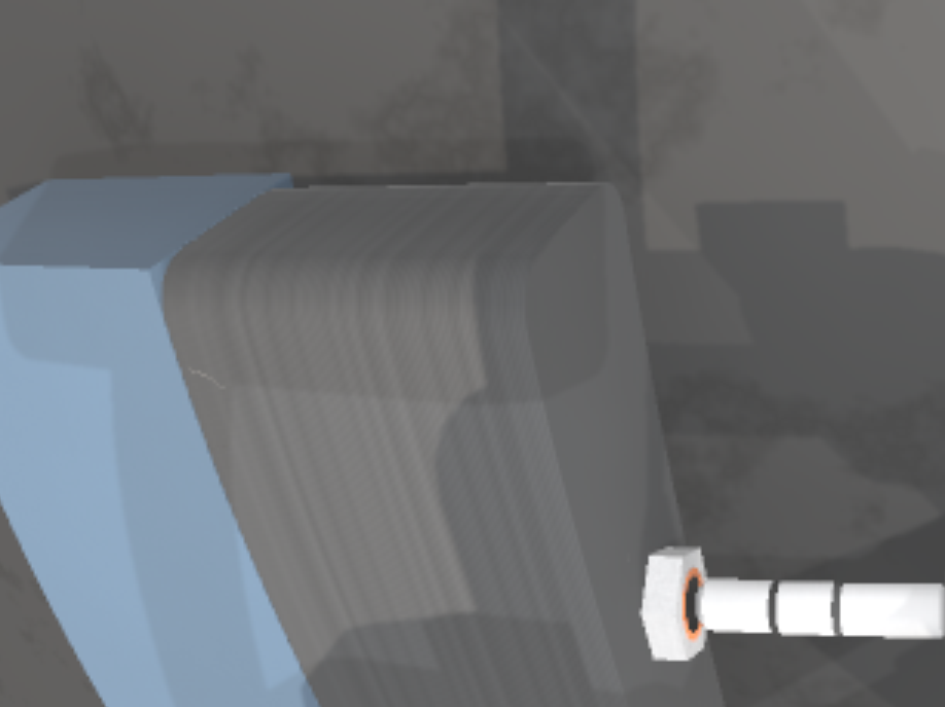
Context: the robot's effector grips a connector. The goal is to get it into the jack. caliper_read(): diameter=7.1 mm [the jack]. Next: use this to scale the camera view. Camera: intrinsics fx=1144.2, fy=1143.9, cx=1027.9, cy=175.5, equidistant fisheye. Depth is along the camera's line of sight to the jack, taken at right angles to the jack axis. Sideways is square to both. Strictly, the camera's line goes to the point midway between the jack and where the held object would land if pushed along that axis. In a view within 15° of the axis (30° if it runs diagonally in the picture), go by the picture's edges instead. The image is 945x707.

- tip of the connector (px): (701, 603)
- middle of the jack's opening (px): (693, 604)
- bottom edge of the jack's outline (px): (693, 632)
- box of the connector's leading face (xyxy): [695, 585, 706, 621]
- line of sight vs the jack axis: 73°
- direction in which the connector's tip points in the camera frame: [-1.00, 0.02, 0.00]
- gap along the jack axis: 0.0012 m
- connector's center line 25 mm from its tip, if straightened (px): (907, 610)
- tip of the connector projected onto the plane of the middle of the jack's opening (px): (691, 603)
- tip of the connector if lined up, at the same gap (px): (702, 604)
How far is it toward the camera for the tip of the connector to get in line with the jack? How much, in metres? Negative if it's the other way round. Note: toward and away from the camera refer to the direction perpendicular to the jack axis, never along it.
-0.0007
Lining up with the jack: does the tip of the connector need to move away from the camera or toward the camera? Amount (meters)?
away, 0.0007 m
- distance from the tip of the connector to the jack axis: 0.0007 m
